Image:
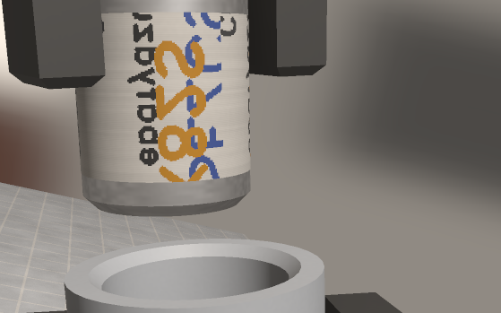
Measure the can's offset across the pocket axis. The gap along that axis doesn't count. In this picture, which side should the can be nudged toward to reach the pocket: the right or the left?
It should be nudged toward the right.

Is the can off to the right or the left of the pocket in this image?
The left

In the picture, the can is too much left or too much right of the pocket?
Too much left

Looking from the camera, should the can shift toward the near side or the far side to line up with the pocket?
Near side
